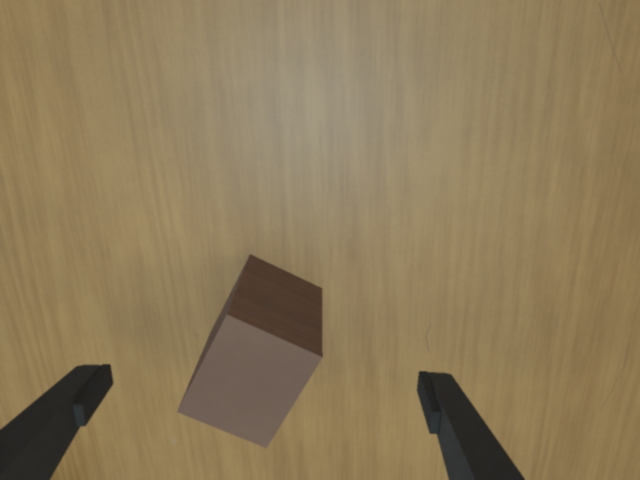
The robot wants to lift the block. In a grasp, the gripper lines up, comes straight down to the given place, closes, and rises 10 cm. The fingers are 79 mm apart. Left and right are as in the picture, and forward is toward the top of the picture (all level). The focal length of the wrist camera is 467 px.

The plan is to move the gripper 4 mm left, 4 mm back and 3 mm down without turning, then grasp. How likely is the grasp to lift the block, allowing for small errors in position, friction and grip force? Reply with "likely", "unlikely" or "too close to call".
too close to call
